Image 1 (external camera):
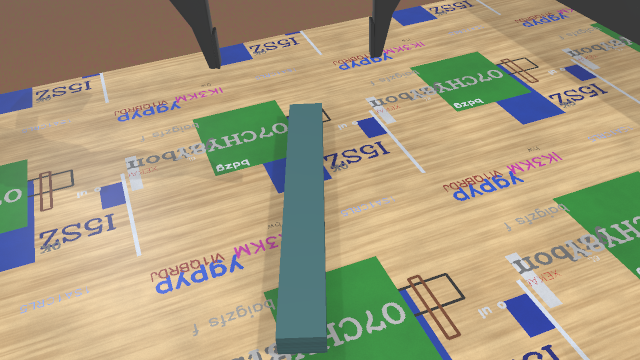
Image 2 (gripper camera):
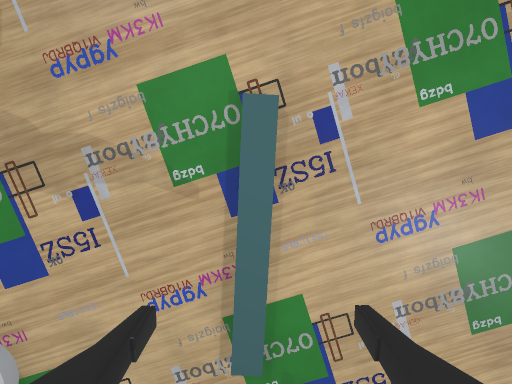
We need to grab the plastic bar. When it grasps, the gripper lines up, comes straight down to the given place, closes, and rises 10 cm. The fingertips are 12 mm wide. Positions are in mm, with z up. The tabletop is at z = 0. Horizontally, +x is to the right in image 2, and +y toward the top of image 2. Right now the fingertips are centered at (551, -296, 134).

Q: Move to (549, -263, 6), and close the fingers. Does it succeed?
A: Yes.
